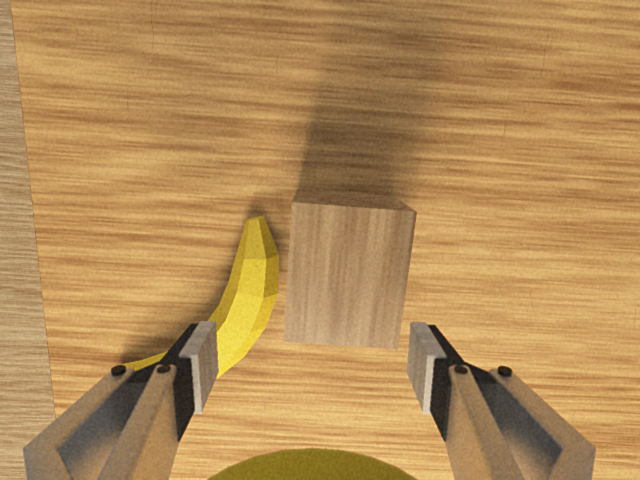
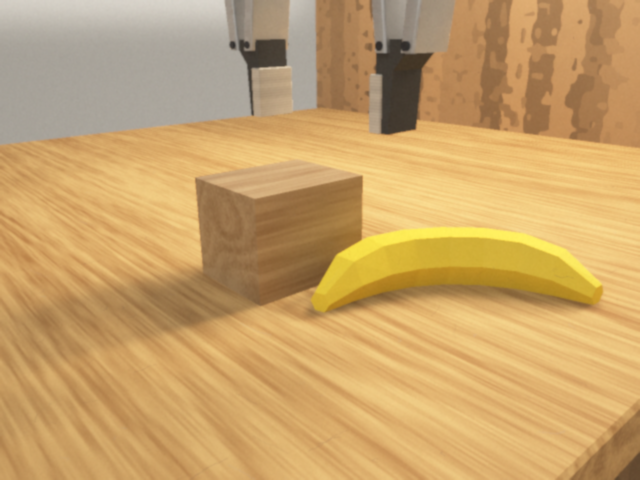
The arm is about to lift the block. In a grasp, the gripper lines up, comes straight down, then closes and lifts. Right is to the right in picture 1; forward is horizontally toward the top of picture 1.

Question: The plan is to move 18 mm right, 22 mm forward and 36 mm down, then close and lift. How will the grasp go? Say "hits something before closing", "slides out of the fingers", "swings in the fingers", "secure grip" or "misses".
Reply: secure grip

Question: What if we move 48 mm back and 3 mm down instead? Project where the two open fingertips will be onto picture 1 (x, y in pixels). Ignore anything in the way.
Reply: (225, 433) and (401, 433)

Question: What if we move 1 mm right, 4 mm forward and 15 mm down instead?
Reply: (226, 324) and (403, 325)
